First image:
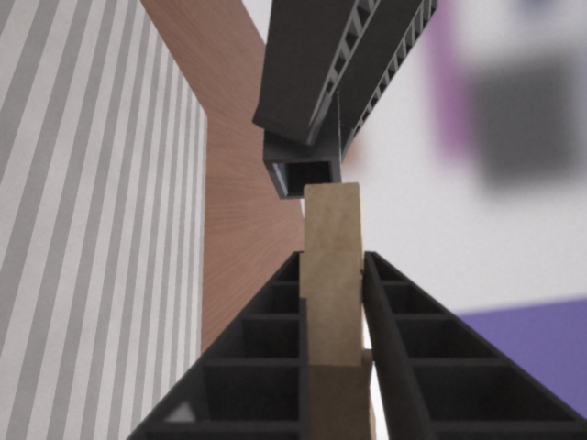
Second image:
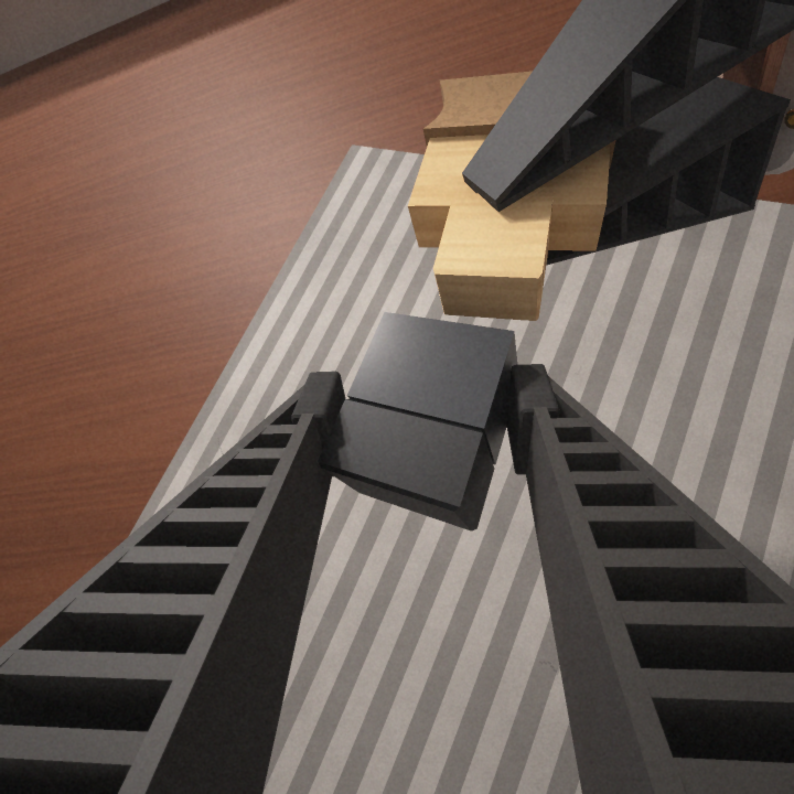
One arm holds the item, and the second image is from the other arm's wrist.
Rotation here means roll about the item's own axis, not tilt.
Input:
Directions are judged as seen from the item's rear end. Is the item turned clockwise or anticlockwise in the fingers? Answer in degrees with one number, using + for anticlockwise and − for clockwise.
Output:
10
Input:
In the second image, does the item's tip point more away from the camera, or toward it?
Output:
Toward
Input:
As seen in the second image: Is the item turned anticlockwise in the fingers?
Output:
No
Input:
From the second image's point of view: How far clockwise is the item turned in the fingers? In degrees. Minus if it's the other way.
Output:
10
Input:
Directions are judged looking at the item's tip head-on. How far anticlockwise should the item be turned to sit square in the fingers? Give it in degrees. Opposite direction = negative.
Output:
10
